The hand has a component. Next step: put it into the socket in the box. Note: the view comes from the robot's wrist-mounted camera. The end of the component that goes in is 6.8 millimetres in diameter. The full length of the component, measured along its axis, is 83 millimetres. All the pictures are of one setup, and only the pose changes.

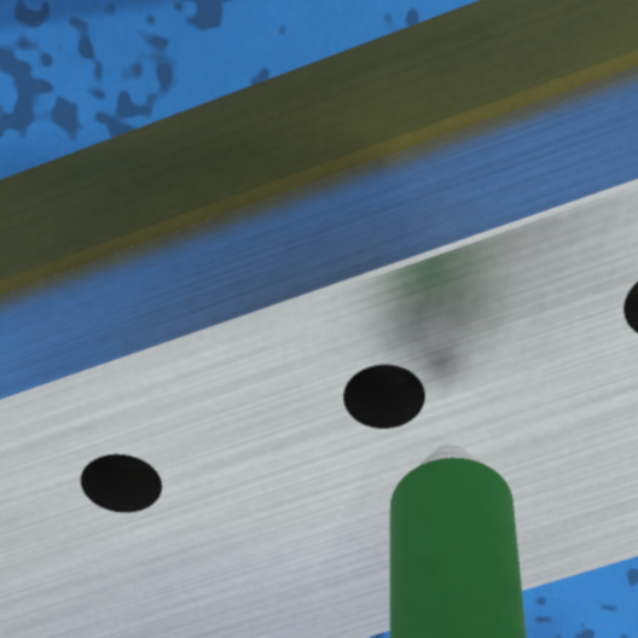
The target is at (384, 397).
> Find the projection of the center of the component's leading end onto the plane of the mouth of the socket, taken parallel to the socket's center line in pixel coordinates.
(445, 412)

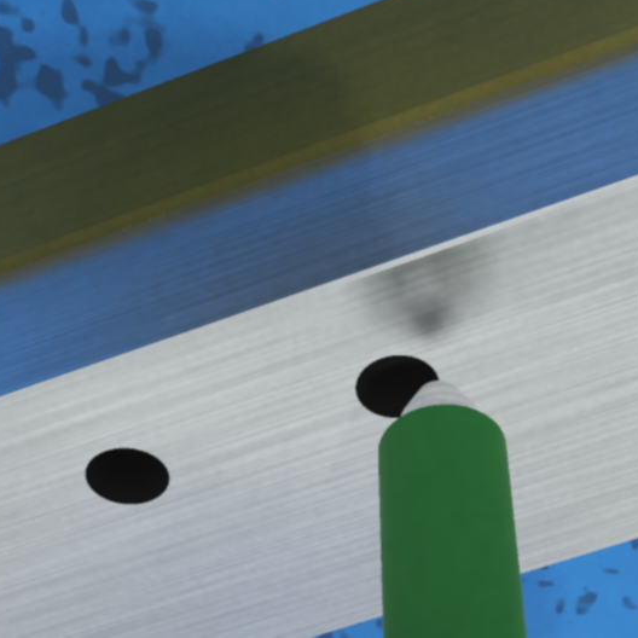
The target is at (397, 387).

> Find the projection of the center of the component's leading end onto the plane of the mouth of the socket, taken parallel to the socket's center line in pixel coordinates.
(434, 358)

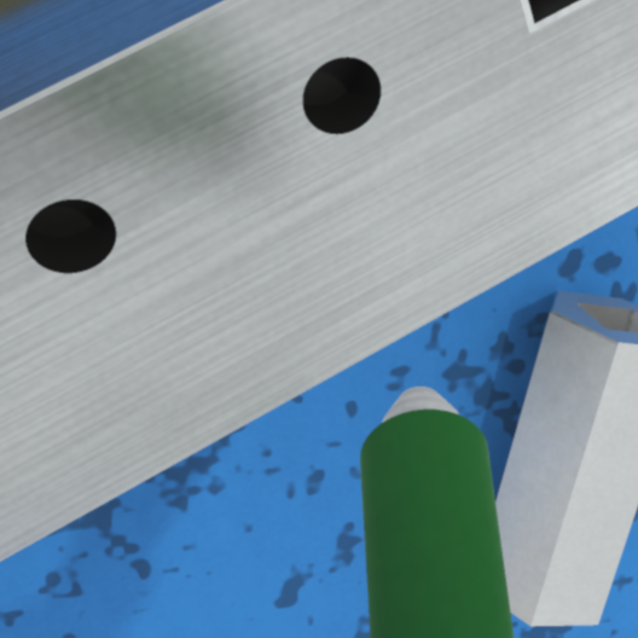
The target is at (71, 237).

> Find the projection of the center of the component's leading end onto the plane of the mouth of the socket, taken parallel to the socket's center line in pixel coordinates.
(329, 259)

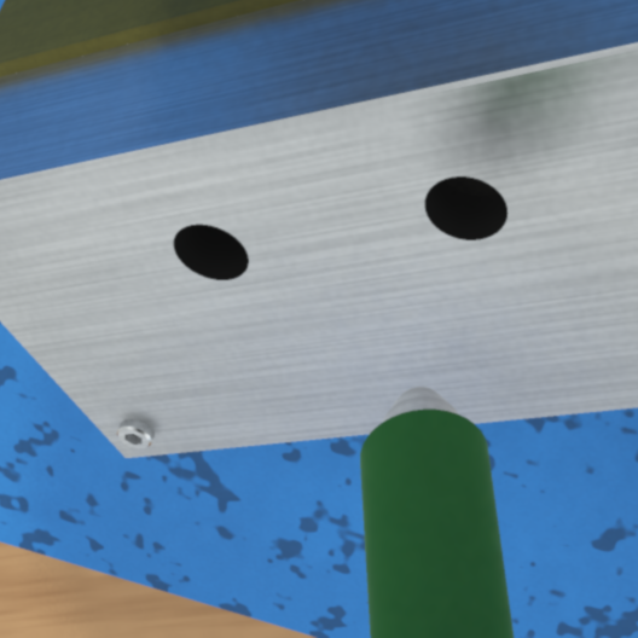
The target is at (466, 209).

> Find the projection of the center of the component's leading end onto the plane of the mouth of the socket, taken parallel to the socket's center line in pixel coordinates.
(449, 267)

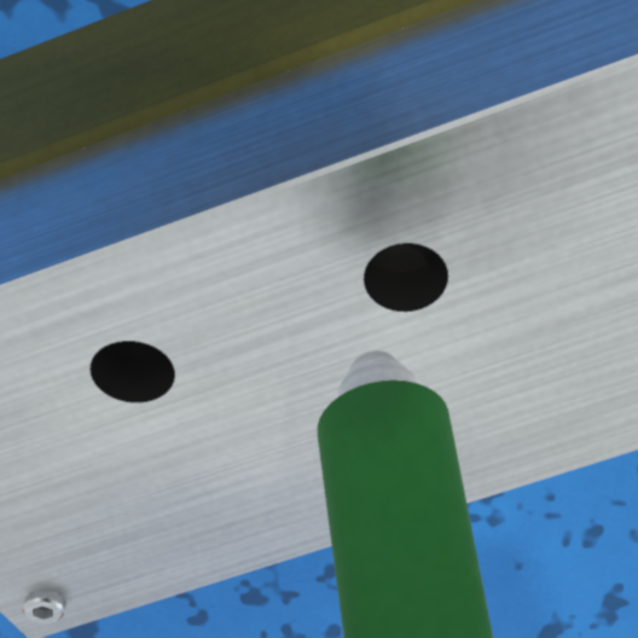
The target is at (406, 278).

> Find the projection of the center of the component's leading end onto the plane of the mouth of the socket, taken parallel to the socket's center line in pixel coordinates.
(370, 291)
